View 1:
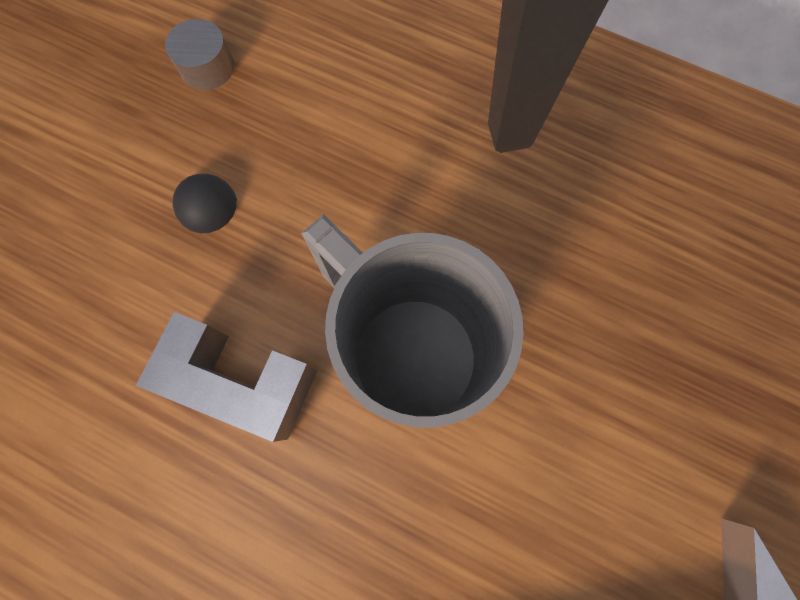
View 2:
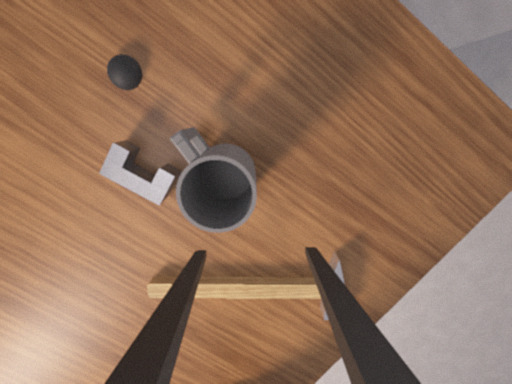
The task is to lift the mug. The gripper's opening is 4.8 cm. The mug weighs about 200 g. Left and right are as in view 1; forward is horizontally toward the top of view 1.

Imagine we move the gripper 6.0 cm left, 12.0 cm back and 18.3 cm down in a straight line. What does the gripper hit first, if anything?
Nothing
